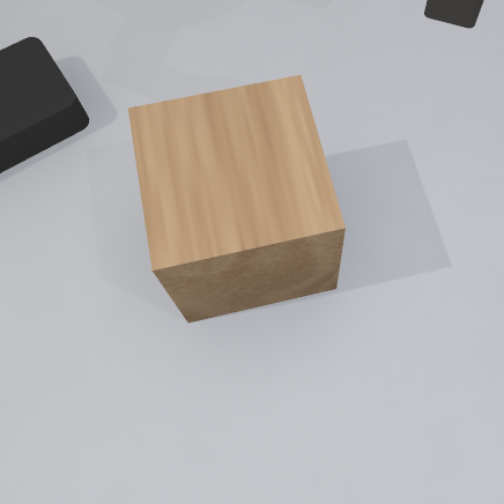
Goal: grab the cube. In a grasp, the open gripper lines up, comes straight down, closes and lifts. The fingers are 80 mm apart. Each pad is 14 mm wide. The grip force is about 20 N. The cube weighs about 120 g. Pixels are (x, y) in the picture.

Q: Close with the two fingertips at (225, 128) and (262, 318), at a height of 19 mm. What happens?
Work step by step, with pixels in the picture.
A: Way in: clear.
The fingers overlap it by 39 mm from their tips.
Width at the pads: 58 mm
Once gripped, the pads press on it head-on.
Weight: about 120 g
Center of mass: (241, 206), 1 mm horizontally from the middle of where it's gripped
The pads can hold that.
Answer: It's held firmly, and lifts cleanly.
